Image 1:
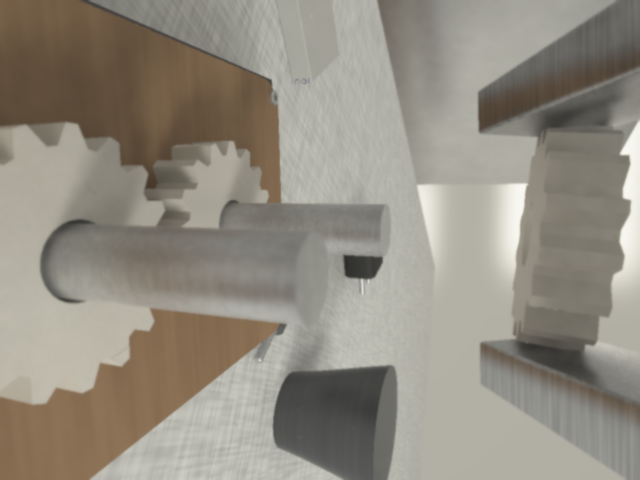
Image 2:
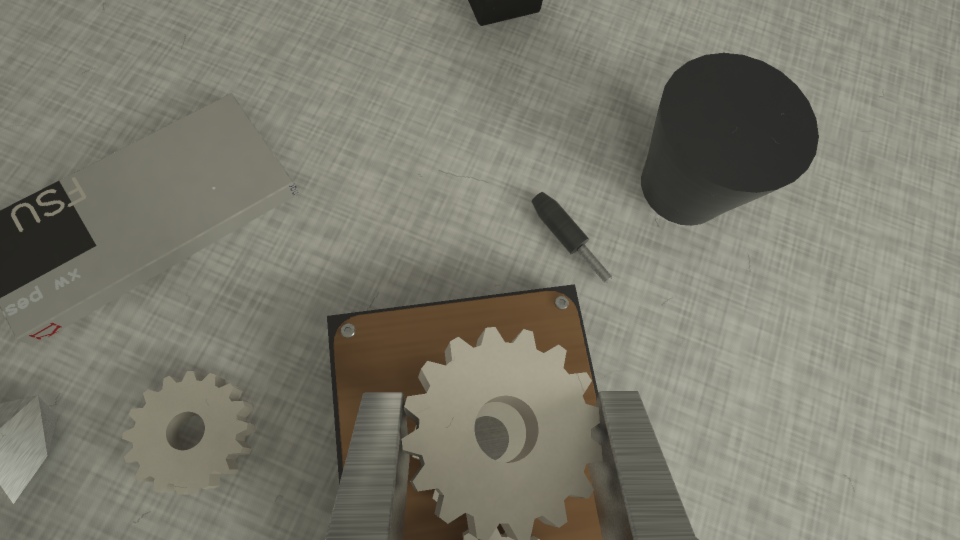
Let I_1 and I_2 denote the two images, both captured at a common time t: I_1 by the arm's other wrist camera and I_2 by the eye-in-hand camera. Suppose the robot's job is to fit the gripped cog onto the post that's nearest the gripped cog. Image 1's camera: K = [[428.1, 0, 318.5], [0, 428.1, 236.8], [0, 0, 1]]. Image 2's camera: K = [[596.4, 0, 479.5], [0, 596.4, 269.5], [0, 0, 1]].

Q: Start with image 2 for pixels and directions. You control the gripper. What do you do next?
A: Tilt the gripped cog's back end 4.8 deg to the left, pivoting on its leading end. Then slide it straight on.
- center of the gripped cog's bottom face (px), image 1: x=527, y=233
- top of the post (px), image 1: x=385, y=230
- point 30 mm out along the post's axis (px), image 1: x=542, y=235
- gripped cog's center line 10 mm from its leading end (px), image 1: x=587, y=240
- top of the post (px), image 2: x=486, y=438
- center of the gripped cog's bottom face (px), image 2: x=496, y=432
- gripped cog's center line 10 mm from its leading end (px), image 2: x=506, y=428
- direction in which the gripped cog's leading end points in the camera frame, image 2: [-0.15, 0.32, 0.93]
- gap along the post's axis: 27 mm
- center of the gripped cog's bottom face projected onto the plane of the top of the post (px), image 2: x=486, y=440
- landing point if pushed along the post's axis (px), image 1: x=385, y=229
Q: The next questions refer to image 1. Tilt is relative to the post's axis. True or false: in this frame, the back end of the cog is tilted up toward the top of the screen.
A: False
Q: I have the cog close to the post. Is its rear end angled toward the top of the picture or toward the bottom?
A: Bottom
